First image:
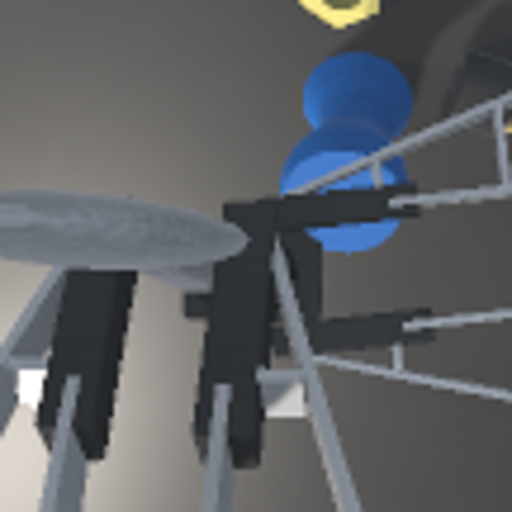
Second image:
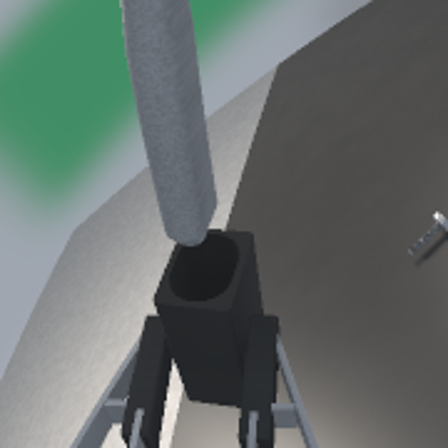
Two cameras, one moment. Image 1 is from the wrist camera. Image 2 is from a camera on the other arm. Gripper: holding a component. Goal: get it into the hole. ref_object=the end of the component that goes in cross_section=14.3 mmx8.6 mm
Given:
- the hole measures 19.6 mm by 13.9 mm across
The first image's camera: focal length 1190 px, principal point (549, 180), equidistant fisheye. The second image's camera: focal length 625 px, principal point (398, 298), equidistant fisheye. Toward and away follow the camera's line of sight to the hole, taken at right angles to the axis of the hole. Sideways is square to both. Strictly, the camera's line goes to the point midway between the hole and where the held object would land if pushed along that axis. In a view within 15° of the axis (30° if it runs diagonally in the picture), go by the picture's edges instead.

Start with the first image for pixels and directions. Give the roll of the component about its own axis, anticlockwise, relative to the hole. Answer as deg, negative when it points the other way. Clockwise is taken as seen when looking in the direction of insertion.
0.0

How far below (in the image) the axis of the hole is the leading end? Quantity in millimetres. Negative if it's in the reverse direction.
-0.6

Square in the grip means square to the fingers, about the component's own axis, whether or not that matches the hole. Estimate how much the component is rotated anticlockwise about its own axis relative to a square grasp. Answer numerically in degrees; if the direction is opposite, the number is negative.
0.0
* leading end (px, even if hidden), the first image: (248, 269)
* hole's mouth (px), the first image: (244, 274)
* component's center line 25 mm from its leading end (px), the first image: (226, 264)
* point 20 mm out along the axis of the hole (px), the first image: (227, 271)
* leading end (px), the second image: (194, 230)
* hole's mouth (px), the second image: (204, 266)
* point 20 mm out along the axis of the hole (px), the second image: (189, 193)
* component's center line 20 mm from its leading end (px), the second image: (178, 147)
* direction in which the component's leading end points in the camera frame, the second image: [-0.08, 0.64, 0.76]
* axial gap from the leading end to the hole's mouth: 12.8 mm
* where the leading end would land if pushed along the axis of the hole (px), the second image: (204, 275)
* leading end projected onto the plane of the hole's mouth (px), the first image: (258, 271)
